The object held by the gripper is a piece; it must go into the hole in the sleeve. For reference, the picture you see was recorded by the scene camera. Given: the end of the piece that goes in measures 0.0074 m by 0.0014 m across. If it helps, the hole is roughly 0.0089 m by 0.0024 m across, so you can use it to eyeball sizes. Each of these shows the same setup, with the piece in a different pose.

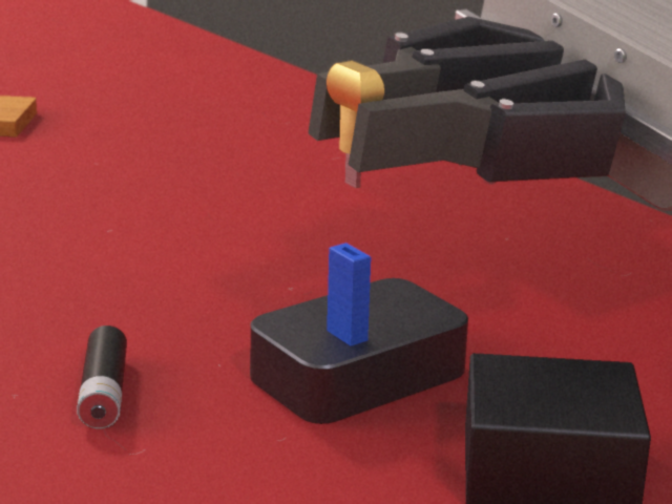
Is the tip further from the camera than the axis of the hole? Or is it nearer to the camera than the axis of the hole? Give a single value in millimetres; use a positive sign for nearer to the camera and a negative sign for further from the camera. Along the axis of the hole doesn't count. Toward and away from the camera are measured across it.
0.0

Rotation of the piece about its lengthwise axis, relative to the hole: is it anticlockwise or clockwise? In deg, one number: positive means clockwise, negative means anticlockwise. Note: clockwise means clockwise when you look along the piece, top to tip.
0

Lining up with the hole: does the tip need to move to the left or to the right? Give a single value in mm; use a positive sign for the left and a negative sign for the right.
0.0

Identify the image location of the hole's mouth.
(349, 251)

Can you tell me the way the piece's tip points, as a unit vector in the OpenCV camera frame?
[-0.02, 0.92, 0.40]

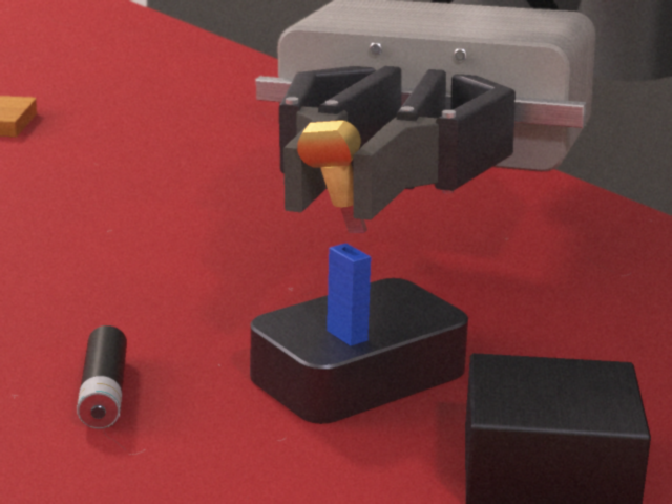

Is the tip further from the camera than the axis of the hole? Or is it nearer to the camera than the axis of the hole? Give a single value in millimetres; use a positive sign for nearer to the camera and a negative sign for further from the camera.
+2.3

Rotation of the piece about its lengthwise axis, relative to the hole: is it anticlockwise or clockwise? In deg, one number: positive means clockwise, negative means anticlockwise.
-30

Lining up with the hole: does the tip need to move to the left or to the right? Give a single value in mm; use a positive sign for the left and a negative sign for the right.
+2.3

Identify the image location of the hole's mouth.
(349, 251)

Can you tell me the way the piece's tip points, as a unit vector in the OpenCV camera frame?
[0.28, 0.83, 0.49]

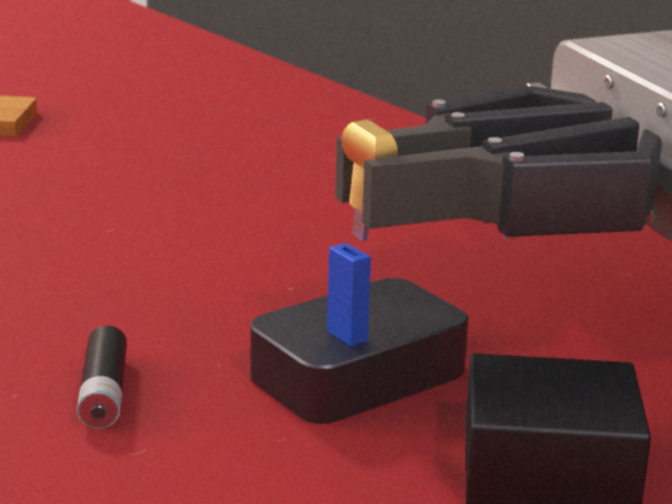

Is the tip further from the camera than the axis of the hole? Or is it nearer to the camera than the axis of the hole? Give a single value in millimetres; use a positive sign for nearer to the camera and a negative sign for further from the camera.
-4.2

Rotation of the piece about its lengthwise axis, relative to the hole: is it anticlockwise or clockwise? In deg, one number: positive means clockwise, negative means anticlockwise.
+1

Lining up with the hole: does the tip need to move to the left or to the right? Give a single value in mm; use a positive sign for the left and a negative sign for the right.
+2.9

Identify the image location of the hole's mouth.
(349, 251)

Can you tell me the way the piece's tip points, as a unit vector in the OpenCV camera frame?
[-0.09, 0.87, 0.48]

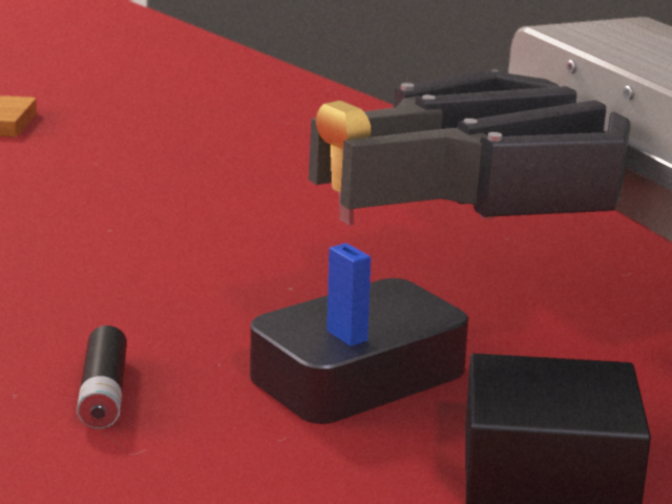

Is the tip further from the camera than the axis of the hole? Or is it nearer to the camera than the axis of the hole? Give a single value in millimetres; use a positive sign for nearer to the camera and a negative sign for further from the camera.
-1.3

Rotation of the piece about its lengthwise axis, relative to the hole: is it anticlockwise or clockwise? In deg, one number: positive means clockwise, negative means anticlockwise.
+3

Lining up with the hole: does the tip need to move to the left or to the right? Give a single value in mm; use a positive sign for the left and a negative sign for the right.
-1.5

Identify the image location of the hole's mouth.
(349, 251)

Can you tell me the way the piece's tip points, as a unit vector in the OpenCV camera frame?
[0.03, 0.92, 0.39]
